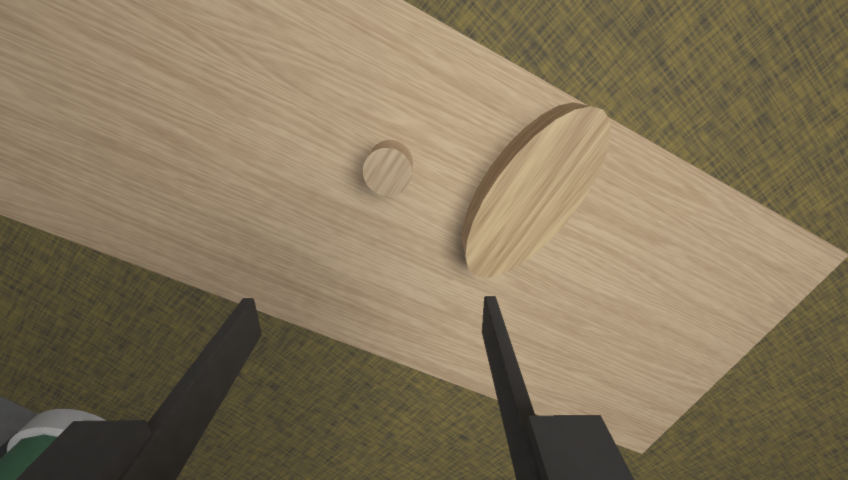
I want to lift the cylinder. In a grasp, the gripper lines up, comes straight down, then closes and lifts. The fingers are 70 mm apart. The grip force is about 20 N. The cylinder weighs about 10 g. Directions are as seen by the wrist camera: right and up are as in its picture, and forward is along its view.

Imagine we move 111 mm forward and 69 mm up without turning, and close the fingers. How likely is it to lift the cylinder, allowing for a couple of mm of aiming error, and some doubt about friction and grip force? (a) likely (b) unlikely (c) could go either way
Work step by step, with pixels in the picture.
Open fingertips: (338, 165) and (454, 164)
Their height above the table: 17 mm
Way in: clear.
The fingers overlap it by 10 mm from their tips.
Width at the pads: 28 mm
Once gripped, the pads press on it head-on.
Weight: about 10 g
Center of mass: (389, 167), 2 mm horizontally from the middle of where it's gripped
The pads can hold that.
Answer: a
